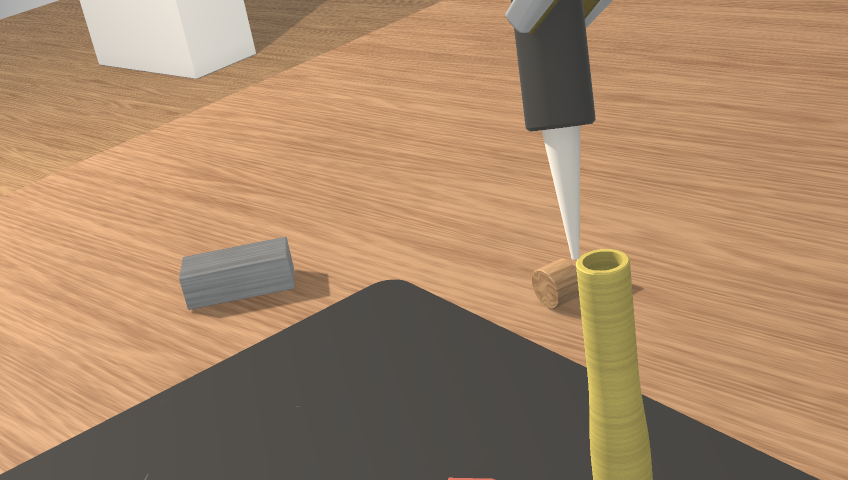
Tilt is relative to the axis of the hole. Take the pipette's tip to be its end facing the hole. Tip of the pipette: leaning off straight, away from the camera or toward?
Toward

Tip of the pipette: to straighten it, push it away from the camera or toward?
Away

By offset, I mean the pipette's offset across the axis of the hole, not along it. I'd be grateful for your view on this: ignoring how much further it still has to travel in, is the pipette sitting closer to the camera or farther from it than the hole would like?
closer

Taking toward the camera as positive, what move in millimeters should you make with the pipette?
-5.1 mm

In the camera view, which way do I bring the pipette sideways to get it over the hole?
To the right

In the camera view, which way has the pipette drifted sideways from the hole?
To the left
